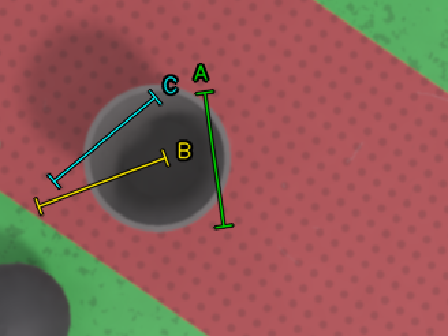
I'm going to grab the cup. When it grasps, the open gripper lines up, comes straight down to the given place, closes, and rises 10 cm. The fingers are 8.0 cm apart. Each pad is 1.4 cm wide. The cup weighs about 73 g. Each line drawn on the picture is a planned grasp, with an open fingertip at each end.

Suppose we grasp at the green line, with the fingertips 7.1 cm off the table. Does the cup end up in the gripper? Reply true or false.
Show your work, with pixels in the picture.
Open fingertips: (204, 92) and (223, 226)
Way in: clear.
The fingers overlap it by 2.3 cm from their tips.
They meet a corner or a slope.
That's too steep for friction to hold.
Answer: false
